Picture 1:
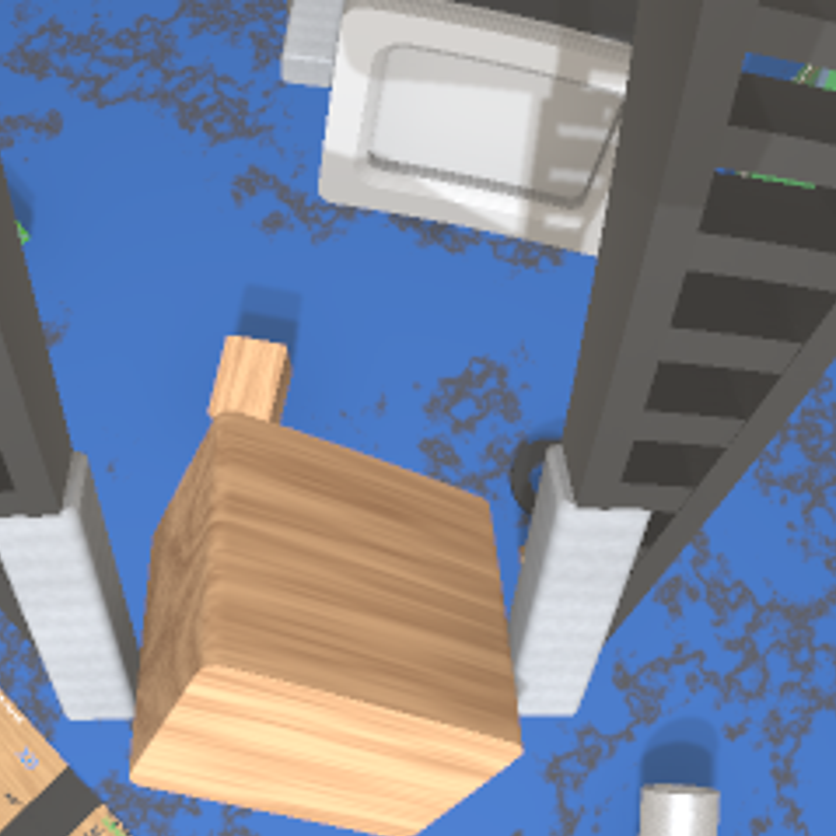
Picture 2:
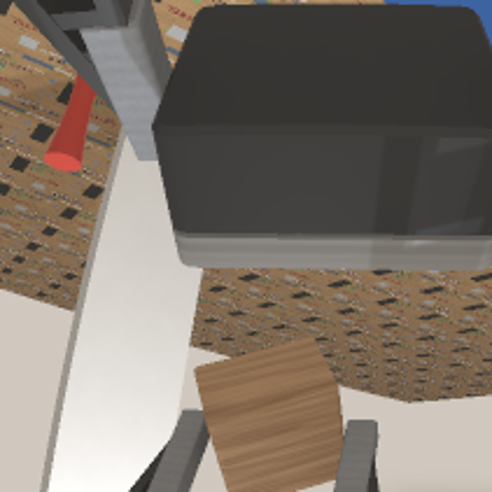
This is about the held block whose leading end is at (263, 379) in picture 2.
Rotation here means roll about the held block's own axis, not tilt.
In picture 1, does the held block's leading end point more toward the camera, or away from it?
away
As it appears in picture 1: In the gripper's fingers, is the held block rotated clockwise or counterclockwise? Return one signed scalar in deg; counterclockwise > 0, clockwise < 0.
-26
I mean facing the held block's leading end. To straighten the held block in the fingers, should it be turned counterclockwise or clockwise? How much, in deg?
clockwise, 26 degrees
